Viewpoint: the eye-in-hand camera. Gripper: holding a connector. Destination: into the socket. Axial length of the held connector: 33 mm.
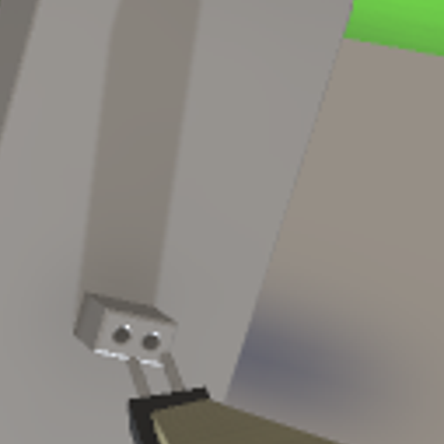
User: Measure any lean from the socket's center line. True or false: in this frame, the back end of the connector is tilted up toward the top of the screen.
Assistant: False

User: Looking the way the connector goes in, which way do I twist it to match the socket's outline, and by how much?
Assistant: Clockwise, 27°

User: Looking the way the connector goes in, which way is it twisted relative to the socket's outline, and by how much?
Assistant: Counterclockwise, 27°

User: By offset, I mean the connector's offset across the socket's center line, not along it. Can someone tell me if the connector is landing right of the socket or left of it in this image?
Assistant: It's landing left of it.

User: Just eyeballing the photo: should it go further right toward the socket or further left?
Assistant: It should go further right.

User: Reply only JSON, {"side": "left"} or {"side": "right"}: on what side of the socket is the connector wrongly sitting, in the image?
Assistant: {"side": "left"}
